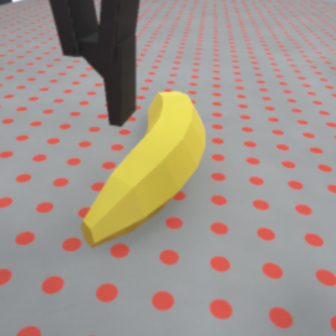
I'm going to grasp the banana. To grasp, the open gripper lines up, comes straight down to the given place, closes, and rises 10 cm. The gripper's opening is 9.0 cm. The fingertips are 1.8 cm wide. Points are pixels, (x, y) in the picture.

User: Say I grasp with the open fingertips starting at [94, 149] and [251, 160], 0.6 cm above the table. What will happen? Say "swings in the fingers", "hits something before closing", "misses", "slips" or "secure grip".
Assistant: secure grip
